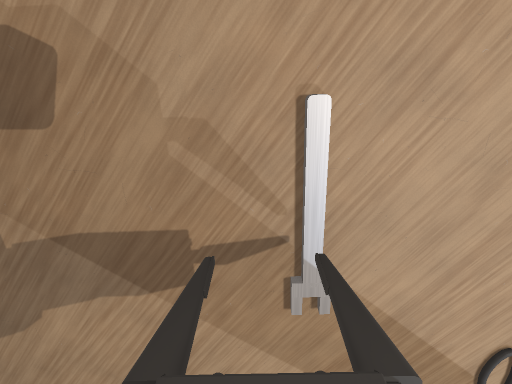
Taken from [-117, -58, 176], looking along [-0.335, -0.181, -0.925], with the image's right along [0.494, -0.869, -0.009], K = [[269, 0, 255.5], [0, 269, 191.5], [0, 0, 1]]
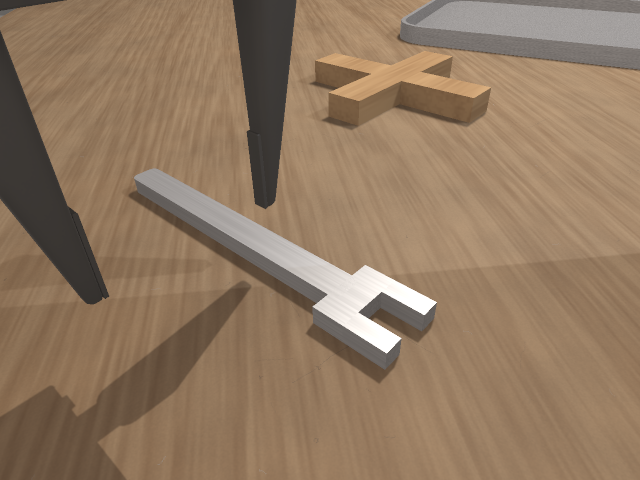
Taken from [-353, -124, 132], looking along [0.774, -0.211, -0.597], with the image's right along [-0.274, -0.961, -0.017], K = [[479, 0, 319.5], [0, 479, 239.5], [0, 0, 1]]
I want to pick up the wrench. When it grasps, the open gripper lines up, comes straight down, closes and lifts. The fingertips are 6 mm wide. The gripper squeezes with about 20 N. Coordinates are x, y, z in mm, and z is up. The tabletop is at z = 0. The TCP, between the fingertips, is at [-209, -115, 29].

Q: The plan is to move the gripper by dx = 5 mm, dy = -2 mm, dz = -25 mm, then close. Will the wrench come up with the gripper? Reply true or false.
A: false

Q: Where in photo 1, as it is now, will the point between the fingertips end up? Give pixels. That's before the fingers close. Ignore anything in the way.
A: [269, 233]

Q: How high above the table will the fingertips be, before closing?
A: 4 mm

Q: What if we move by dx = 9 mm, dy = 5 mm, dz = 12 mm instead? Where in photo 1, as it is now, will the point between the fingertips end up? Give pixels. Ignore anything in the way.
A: [264, 256]
